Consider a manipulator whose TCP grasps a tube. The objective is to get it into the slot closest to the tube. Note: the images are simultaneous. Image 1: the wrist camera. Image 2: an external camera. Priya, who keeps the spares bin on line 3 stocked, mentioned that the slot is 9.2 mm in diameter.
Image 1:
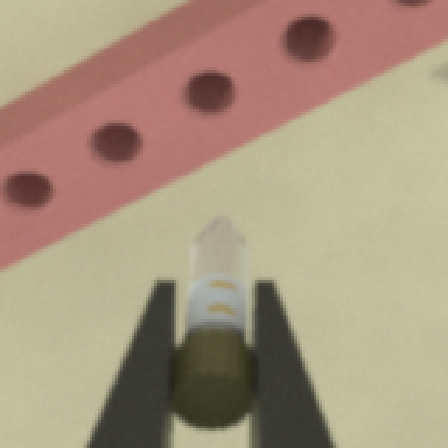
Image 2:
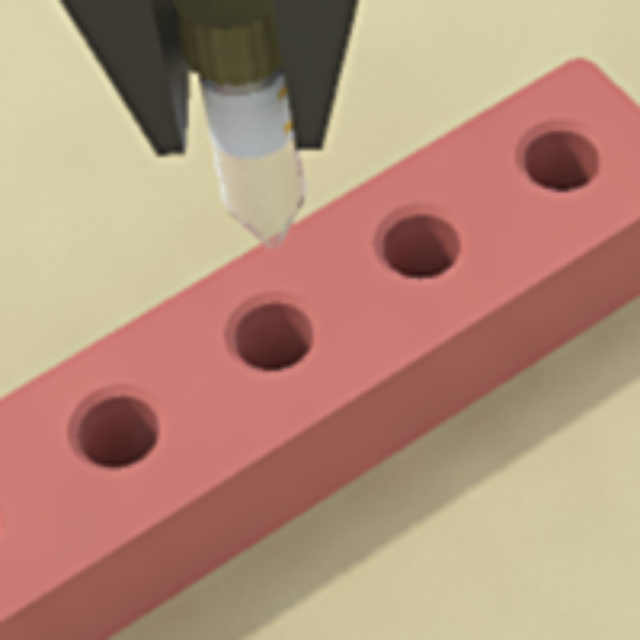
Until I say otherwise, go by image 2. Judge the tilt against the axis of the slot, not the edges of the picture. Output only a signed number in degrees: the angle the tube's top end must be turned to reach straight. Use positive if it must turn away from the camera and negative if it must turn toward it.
-4
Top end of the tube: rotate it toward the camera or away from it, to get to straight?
Toward
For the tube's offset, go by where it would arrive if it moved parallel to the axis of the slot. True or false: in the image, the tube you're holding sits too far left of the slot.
False
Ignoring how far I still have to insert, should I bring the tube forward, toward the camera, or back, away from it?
I should bring it back.
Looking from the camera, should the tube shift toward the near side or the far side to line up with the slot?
Far side
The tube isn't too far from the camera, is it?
No, it isn't.
